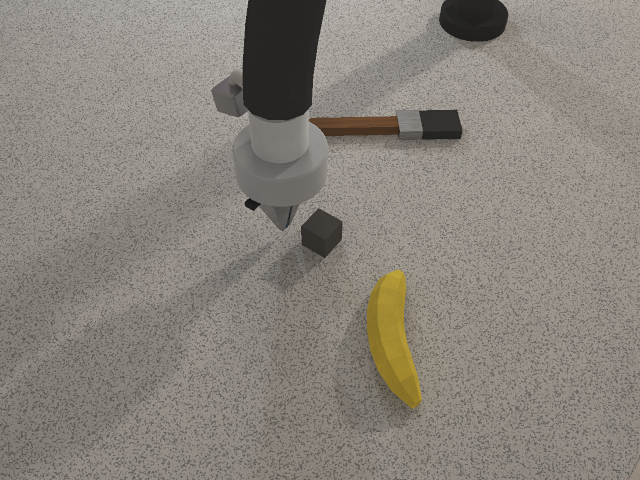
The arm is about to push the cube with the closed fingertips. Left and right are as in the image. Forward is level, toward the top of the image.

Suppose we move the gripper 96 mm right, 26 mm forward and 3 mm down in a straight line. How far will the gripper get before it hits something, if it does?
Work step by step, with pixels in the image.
Path of the gripper's tip: (284, 226) to (379, 209)
Height above the table: 11 mm to 8 mm
After 25 mm, a finger hits the cube at (306, 220).
Answer: About 25 mm
